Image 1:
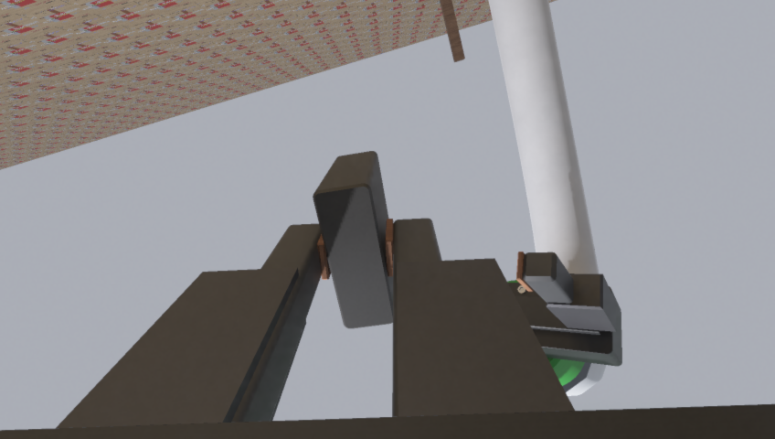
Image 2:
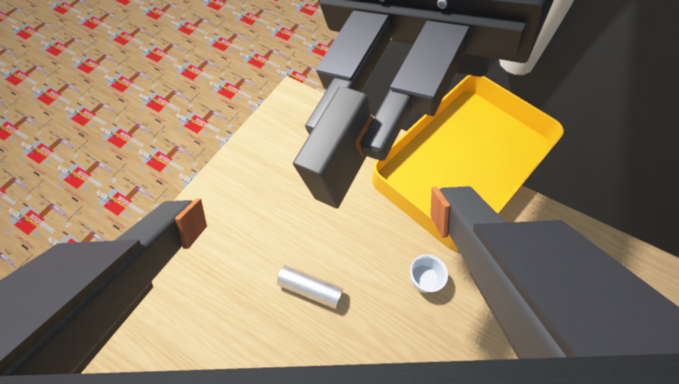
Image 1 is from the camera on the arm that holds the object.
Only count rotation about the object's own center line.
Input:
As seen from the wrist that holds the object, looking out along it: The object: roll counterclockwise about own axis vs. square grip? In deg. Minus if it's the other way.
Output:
6
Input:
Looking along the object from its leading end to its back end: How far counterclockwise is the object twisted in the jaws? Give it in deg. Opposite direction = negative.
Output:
-6
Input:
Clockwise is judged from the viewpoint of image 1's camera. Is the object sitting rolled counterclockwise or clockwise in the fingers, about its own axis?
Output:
Counterclockwise
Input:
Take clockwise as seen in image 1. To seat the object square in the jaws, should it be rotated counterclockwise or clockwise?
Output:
Clockwise
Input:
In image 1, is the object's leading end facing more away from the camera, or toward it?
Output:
Away
